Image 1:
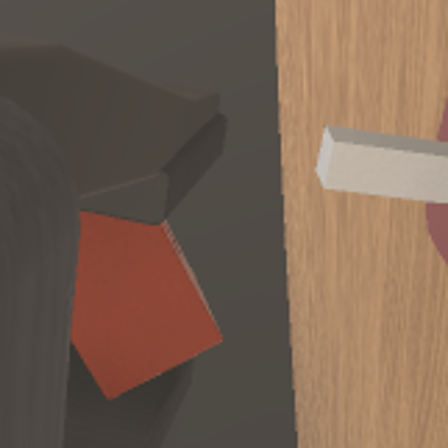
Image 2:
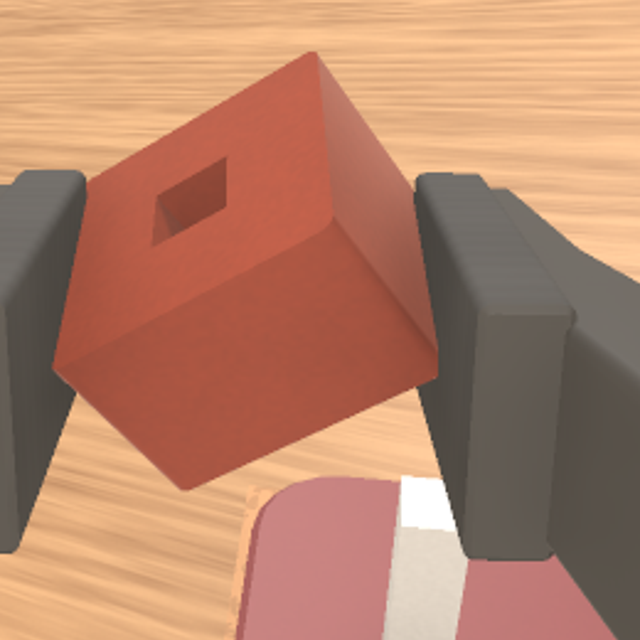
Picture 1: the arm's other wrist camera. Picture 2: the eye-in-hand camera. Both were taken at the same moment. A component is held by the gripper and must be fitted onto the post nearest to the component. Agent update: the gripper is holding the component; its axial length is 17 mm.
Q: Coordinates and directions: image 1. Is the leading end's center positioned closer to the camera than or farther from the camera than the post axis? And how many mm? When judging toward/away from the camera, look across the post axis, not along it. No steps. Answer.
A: 5 mm farther
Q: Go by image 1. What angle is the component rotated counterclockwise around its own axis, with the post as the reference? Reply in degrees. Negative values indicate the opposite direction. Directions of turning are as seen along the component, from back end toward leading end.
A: 6
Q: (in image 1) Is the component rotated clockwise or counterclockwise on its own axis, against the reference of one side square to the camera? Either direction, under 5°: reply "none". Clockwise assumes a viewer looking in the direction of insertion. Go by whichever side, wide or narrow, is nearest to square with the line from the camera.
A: clockwise
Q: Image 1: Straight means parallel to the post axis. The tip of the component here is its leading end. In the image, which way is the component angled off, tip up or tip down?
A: Tip up
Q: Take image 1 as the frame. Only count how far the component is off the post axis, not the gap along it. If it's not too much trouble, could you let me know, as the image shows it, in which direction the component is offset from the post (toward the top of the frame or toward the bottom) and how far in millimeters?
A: Toward the bottom of the frame, 13 mm
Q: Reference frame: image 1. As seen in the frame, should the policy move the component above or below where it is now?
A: Above
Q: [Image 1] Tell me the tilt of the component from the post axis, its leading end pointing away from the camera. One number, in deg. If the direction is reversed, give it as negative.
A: -5
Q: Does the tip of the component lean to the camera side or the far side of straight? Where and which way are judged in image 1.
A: It leans to the camera side, by 5°.
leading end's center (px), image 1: [168, 231]
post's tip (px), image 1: [324, 156]
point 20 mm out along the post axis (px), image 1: [176, 135]
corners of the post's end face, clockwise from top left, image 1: [325, 124], [333, 141], [323, 188], [315, 170]
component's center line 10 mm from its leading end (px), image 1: [103, 264]
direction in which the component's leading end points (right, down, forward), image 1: [0.86, -0.45, 0.23]
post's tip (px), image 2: [436, 503]
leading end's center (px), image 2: [302, 333]
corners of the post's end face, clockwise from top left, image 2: [401, 475], [470, 482], [472, 532], [400, 525]
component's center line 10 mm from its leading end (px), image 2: [238, 258]
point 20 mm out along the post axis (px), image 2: [459, 336]
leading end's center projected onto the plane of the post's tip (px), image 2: [294, 491]
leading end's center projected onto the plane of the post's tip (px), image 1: [305, 247]
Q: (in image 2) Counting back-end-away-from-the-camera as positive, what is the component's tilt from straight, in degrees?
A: -10 degrees
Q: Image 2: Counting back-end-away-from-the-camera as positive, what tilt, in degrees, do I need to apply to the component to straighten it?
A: 10 degrees
